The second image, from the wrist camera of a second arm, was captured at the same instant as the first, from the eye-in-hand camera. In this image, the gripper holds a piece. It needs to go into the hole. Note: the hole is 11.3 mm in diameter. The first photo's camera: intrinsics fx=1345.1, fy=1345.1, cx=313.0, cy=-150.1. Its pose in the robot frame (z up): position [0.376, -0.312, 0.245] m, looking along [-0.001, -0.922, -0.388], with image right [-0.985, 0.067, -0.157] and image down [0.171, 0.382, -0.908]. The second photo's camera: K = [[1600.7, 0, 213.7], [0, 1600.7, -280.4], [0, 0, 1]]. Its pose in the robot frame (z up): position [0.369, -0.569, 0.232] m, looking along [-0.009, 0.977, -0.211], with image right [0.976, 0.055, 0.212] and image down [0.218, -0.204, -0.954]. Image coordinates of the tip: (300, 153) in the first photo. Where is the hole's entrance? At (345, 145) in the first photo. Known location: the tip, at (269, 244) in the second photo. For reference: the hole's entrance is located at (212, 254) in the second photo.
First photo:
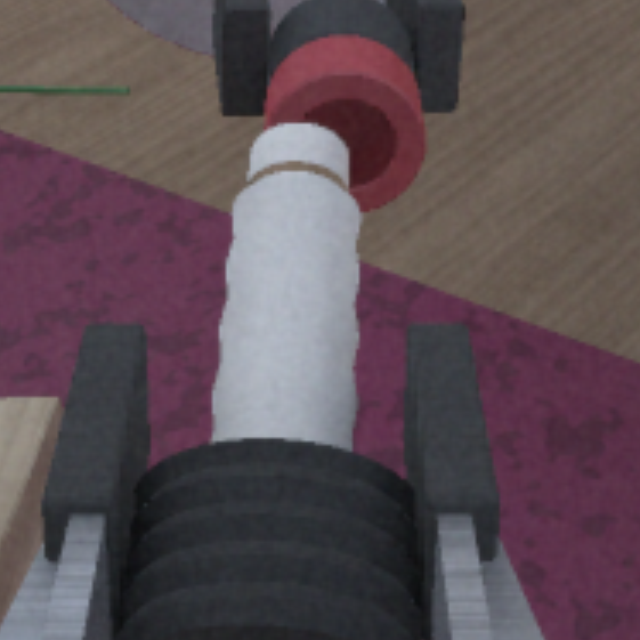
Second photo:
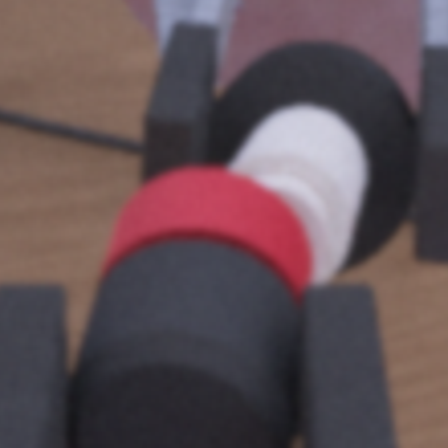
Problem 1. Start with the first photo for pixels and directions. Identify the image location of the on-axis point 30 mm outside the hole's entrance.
(355, 311)

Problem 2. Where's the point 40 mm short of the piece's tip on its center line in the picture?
(277, 520)

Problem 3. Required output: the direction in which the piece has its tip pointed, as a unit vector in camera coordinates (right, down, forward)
[0.04, -0.63, 0.78]

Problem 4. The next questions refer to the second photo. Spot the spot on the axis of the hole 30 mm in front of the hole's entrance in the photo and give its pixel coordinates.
(245, 85)

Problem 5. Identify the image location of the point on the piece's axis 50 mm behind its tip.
(314, 147)

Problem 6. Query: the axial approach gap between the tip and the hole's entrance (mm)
2 mm

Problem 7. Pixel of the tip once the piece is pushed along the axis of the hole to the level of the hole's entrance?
(267, 258)

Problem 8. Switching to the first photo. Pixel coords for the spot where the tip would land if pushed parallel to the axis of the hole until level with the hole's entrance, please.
(300, 143)

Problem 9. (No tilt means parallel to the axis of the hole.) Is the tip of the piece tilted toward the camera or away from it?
toward

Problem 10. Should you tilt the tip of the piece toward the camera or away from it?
away

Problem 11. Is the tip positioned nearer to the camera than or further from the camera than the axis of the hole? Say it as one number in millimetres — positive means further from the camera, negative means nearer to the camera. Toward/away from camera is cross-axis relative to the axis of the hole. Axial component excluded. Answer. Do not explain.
0

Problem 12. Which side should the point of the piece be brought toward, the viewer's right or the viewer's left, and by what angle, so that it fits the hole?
The viewer's left, 3°

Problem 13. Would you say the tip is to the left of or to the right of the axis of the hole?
Left

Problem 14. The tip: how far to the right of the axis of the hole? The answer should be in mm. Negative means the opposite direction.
-5
